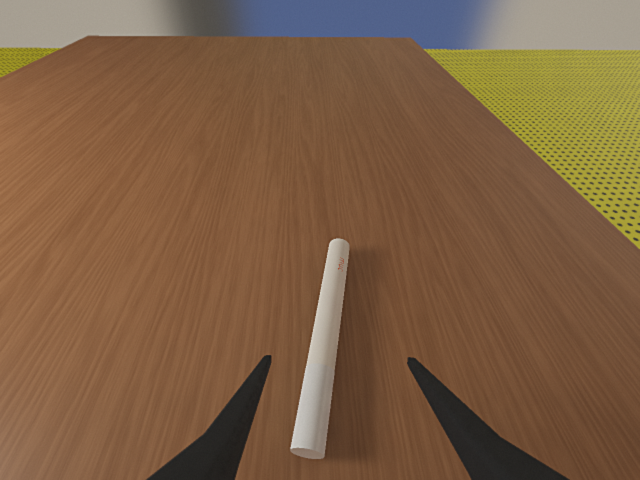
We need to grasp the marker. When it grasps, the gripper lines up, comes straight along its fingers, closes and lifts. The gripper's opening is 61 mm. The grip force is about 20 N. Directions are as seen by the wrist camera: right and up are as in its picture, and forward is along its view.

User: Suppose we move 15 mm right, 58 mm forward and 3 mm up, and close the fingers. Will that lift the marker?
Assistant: Yes
